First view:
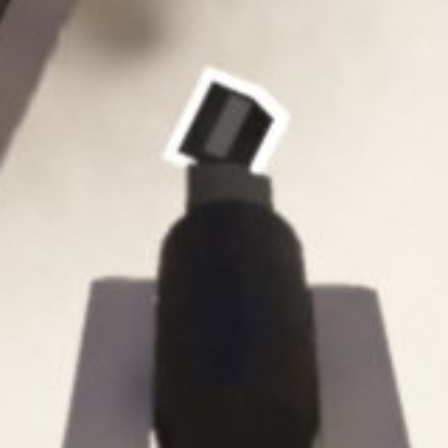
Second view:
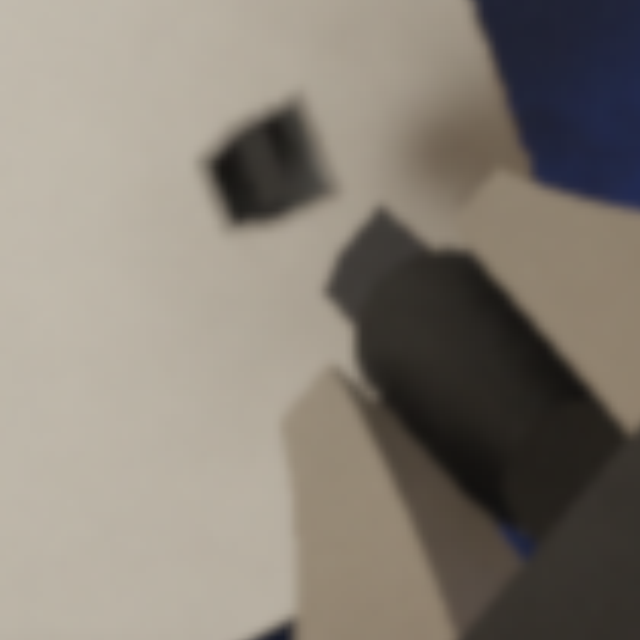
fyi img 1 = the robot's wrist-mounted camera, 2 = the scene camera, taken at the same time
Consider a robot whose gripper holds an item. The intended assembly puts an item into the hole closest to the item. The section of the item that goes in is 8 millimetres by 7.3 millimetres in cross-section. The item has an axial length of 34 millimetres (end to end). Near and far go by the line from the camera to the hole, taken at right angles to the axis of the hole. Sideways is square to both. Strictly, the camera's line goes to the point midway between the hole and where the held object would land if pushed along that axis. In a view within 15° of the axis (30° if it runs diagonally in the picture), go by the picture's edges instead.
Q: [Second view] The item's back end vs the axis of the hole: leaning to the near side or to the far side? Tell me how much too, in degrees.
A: Near side, 4.2°
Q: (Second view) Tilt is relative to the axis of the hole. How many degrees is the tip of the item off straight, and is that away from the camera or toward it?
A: 4.2°, away from the camera
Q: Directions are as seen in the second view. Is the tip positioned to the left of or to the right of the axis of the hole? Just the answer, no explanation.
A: Right
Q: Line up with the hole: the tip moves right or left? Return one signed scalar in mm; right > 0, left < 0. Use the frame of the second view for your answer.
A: -3
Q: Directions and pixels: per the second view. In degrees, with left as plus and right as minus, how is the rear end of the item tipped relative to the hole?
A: -4.5°
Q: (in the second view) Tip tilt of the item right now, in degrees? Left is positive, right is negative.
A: +4.5°
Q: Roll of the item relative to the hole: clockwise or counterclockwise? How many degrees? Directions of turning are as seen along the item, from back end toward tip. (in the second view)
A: Counterclockwise, 23.7°
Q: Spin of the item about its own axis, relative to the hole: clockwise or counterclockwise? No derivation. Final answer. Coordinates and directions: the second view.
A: Counterclockwise
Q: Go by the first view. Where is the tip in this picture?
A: [227, 203]
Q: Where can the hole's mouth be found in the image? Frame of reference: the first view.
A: [228, 130]
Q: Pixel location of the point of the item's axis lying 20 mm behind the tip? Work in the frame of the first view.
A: [232, 336]
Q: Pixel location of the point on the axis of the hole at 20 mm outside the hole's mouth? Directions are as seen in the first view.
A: [255, 223]
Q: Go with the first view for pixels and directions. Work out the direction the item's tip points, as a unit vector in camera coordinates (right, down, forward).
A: [0.02, -0.34, 0.94]
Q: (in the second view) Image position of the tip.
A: [381, 273]
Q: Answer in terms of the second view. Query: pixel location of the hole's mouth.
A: [266, 170]
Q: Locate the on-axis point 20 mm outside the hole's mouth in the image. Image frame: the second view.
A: [353, 297]
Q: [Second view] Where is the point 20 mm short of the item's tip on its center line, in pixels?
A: [492, 386]
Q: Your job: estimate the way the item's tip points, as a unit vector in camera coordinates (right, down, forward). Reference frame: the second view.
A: [-0.45, -0.19, 0.87]
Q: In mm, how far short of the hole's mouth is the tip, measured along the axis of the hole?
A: 19 mm
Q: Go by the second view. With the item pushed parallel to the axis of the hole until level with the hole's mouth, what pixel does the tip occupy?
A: [299, 157]
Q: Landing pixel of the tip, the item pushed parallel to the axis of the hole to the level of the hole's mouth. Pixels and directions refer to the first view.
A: [205, 118]
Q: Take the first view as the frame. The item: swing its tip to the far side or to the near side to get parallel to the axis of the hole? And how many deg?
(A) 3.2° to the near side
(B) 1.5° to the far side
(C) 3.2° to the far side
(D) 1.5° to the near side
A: B
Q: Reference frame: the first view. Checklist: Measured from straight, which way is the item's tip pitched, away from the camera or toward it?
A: The tip is pitched 1.5° toward the camera.
